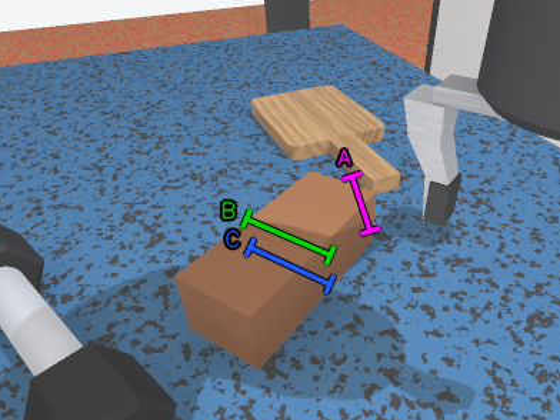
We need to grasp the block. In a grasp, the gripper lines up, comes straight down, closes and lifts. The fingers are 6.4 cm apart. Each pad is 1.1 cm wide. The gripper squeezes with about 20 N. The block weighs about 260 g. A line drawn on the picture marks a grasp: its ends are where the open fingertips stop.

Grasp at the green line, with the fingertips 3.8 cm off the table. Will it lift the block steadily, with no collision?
Yes
